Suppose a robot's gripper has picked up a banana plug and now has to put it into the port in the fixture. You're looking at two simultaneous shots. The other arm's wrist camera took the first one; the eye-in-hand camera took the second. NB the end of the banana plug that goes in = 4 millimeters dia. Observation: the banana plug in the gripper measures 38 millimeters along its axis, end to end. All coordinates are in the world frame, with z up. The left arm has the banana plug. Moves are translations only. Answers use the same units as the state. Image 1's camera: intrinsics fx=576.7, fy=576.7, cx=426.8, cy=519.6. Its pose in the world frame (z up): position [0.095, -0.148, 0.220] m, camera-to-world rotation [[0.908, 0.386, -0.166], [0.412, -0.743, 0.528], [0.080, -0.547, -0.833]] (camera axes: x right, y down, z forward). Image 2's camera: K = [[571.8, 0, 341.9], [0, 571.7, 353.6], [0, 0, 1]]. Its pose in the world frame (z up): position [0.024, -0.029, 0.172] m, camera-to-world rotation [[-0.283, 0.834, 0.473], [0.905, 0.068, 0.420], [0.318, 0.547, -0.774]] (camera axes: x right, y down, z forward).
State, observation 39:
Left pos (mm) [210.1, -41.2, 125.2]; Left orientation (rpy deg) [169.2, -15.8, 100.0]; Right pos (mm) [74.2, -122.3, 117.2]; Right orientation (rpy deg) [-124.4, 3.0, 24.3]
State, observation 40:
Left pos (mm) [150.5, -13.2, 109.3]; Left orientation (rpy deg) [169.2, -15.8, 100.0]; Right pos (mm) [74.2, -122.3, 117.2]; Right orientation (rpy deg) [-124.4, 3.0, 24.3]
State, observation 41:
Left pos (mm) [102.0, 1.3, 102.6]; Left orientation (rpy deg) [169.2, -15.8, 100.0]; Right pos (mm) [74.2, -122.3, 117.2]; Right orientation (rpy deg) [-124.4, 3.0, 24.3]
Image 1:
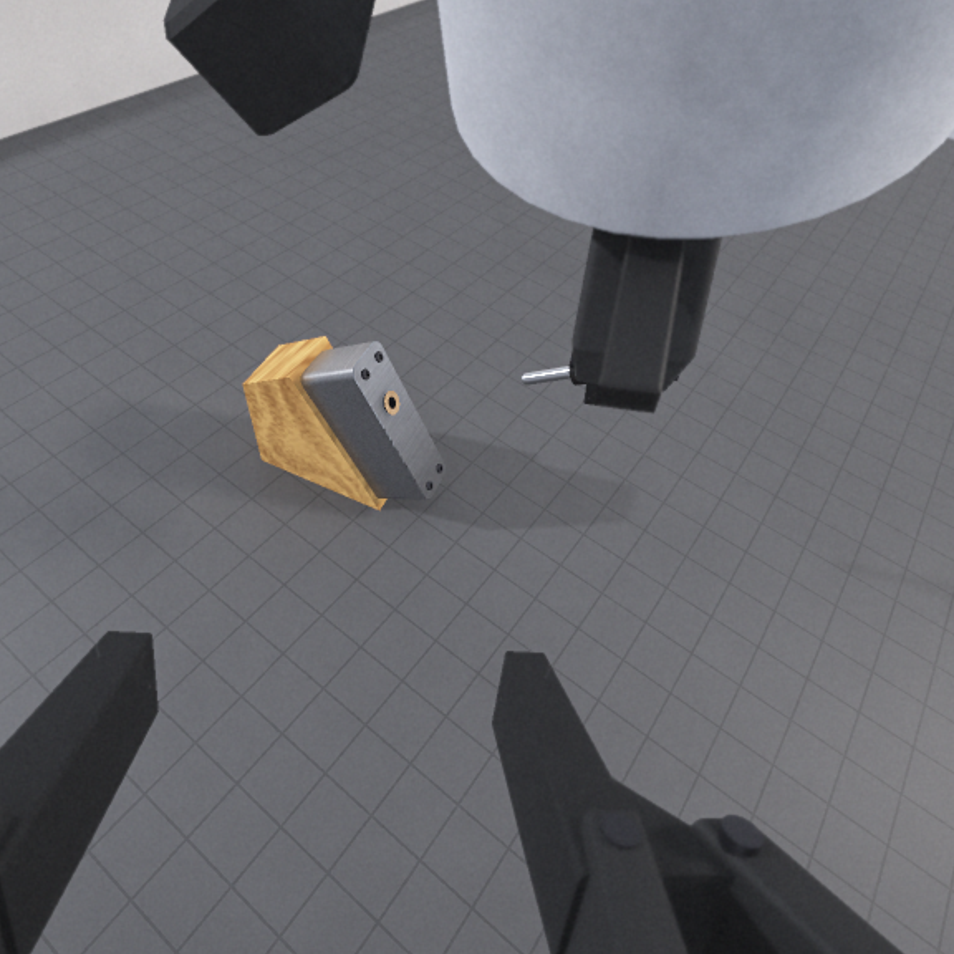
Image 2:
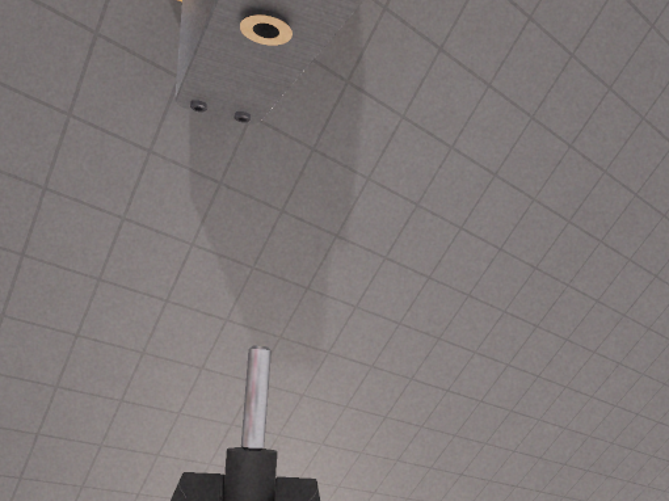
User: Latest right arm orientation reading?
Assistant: [-124.4, 3.0, 24.3]
